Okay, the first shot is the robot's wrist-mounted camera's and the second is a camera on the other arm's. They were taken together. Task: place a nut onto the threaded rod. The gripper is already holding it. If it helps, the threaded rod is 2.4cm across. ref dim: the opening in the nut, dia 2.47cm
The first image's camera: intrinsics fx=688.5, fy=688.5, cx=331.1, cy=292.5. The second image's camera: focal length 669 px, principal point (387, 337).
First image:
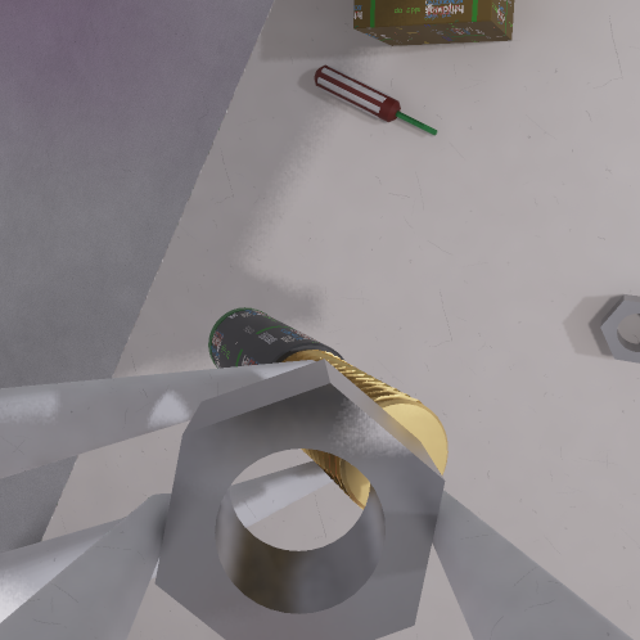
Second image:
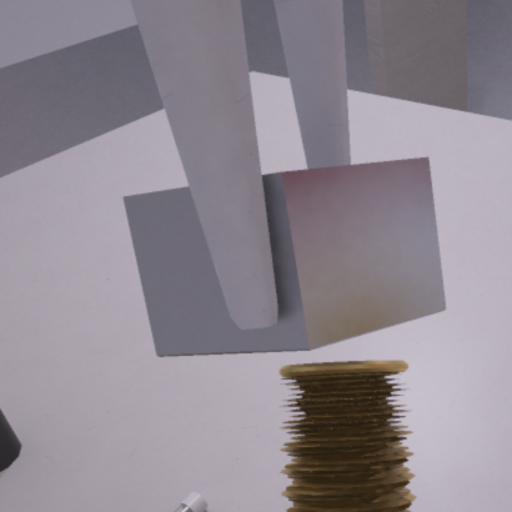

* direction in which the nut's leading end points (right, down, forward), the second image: [0.13, 0.97, 0.21]
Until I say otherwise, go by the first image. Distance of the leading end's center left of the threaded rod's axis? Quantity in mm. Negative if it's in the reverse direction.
21.7
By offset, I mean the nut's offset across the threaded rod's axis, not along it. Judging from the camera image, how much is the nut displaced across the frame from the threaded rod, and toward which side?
21.7 mm toward the left
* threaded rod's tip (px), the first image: (397, 458)
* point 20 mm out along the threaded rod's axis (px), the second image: (339, 253)
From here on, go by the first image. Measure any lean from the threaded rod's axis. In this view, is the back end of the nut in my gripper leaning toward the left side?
Yes
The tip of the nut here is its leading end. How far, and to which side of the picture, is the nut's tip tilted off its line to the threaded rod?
17° to the right
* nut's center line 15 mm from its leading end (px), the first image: (300, 517)
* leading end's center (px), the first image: (299, 482)
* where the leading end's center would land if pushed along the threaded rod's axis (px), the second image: (304, 360)
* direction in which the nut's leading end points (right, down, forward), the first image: [-0.05, -0.08, 1.00]
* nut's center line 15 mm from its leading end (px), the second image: (286, 217)
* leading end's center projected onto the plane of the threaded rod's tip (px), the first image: (289, 470)
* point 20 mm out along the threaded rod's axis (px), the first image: (449, 498)
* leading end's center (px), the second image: (302, 319)
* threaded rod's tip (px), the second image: (343, 363)
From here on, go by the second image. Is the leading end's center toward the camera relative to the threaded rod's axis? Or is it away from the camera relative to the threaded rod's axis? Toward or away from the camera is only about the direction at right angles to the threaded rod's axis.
toward
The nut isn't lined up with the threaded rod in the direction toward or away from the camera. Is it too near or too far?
Too near
